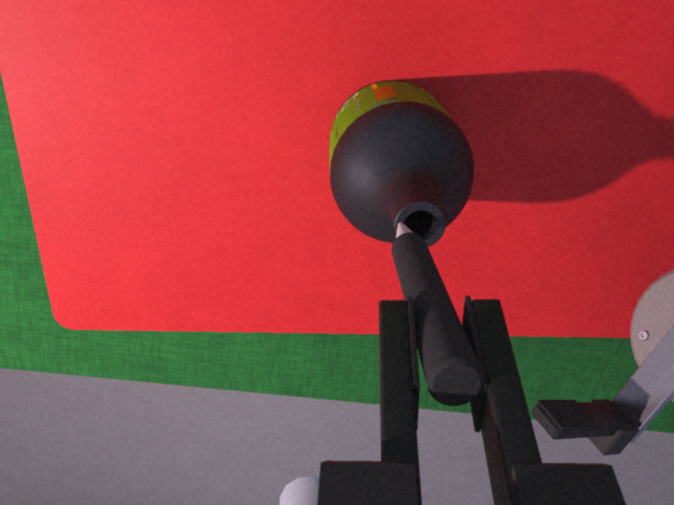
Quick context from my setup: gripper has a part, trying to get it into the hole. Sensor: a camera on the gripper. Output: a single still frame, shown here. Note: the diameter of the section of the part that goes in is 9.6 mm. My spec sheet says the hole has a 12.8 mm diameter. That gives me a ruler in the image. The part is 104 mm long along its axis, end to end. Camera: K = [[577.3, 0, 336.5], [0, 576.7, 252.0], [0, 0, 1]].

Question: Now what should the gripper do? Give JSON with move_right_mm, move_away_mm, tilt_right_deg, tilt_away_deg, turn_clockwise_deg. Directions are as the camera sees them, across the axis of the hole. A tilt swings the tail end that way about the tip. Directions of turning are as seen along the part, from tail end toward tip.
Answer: {"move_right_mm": 6.8, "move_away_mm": 3.5, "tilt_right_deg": -1, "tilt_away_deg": 4, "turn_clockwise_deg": 0}
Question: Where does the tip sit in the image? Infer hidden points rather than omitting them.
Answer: (400, 224)
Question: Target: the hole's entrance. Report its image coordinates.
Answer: (420, 225)
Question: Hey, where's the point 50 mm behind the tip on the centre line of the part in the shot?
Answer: (419, 278)
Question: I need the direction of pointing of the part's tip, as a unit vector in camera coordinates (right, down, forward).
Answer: [-0.01, -0.36, 0.93]
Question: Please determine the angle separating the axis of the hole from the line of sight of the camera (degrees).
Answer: 24 degrees
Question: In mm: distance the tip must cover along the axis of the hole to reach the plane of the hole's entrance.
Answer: 1.1 mm
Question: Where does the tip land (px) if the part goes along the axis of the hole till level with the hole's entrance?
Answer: (400, 223)
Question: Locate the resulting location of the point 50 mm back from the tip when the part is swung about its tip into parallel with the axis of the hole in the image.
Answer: (419, 288)
